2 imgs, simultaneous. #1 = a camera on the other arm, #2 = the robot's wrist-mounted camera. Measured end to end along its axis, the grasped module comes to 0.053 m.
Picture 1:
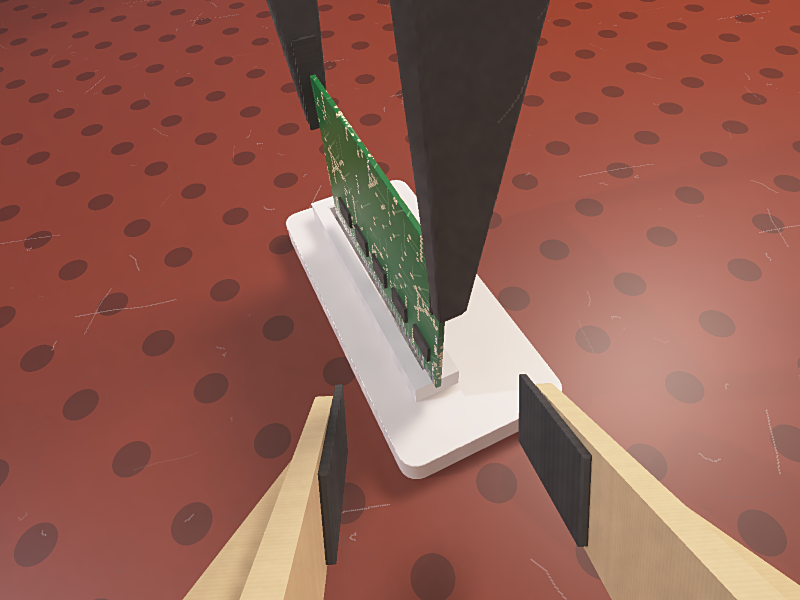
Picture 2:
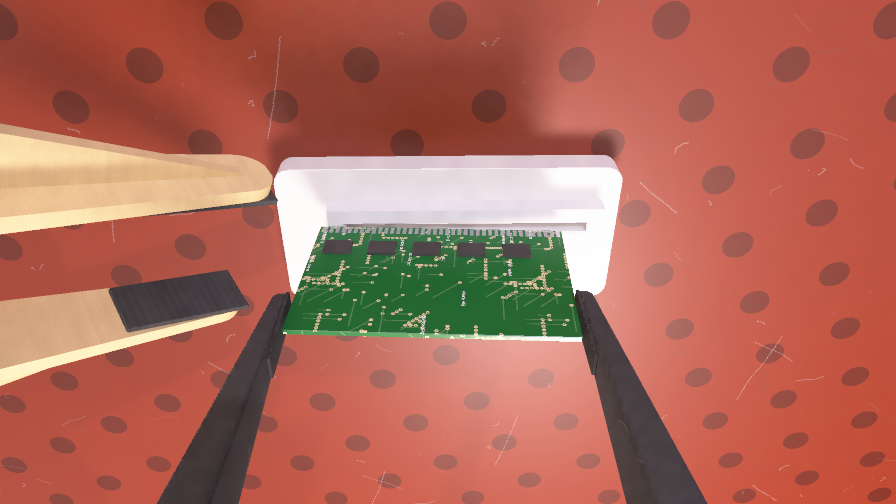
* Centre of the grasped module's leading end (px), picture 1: (381,288)
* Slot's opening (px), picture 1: (374,274)
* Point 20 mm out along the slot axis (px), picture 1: (367,231)
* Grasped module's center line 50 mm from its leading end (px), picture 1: (368,164)
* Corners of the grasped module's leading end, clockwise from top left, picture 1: (337,215), (341,214), (438,381), (433,383)
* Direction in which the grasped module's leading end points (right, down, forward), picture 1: [0.04, 0.59, 0.81]
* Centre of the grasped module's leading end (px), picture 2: (440,230)
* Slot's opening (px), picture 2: (465,228)
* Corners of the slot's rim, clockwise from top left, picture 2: (344,225), (586,223), (585,231), (345,233)
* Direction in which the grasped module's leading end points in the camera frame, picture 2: [0.04, -0.56, 0.83]
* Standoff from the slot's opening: 2.2 mm
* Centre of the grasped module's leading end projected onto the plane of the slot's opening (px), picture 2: (440,226)
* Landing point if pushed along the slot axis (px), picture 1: (382,292)

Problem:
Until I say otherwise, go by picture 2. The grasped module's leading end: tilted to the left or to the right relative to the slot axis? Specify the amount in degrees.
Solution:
Right, 3.0°

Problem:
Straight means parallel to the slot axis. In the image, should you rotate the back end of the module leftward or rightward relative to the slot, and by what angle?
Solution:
Rightward, 3.0°

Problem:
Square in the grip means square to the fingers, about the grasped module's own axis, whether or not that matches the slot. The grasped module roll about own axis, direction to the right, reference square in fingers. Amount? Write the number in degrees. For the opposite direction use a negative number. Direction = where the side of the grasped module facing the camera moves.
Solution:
0.0

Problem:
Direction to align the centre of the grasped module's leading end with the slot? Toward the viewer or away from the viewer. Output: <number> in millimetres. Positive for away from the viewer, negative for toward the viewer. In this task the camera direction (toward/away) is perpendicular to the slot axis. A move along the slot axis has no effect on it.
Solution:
+1.2

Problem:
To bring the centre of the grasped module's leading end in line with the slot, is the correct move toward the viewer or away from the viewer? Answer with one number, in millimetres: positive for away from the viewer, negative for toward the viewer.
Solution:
+1.2

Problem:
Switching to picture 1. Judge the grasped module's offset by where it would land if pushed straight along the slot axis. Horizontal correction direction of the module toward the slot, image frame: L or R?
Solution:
L

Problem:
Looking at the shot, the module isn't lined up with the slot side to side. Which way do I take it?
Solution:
Left
